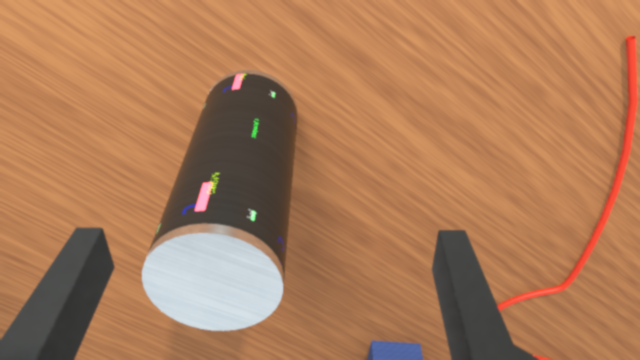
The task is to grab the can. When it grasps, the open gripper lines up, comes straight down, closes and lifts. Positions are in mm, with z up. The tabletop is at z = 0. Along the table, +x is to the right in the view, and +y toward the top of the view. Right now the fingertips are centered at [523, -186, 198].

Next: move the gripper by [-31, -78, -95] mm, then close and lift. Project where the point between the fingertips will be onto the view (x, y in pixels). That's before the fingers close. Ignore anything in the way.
[226, 230]

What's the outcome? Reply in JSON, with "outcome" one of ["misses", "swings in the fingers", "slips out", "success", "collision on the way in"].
{"outcome": "success"}
